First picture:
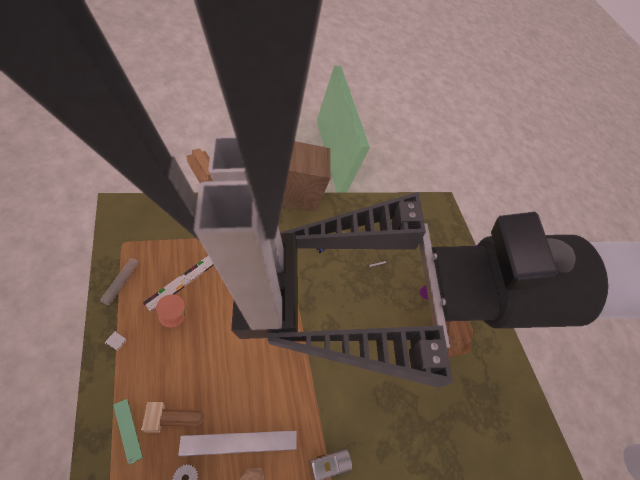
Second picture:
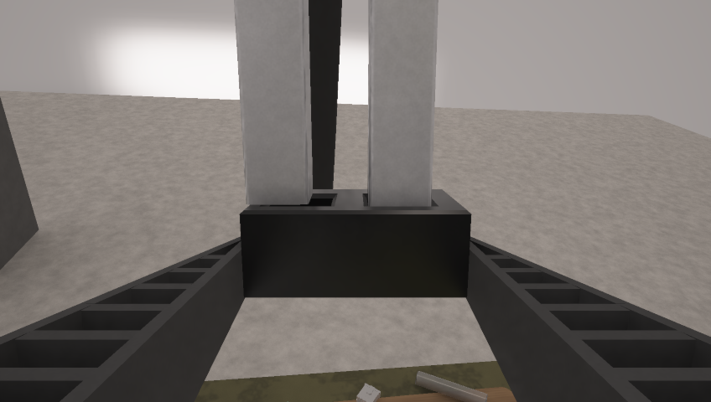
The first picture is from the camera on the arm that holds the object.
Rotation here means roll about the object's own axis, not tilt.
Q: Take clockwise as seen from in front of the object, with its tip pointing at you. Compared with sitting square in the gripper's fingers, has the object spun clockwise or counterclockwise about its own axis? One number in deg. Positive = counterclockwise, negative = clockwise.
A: -1
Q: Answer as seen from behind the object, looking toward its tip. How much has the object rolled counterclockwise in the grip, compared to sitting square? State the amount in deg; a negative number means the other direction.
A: 1
